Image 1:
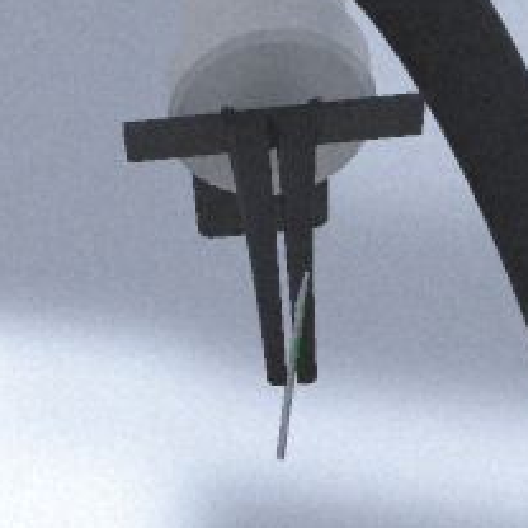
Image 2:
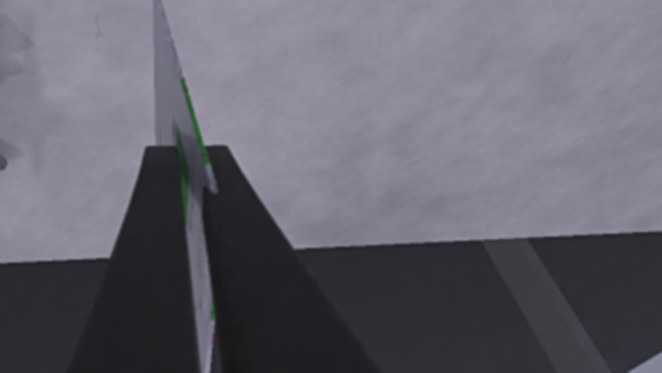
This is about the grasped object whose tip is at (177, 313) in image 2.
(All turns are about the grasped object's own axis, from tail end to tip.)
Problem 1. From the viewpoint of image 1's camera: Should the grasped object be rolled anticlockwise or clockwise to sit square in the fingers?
Anticlockwise
